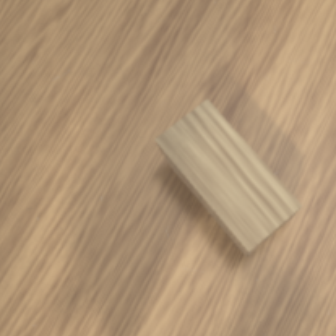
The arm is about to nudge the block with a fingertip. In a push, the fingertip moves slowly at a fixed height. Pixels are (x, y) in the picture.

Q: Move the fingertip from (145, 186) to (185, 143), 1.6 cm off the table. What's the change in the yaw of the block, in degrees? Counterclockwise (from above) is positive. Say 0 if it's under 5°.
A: -32
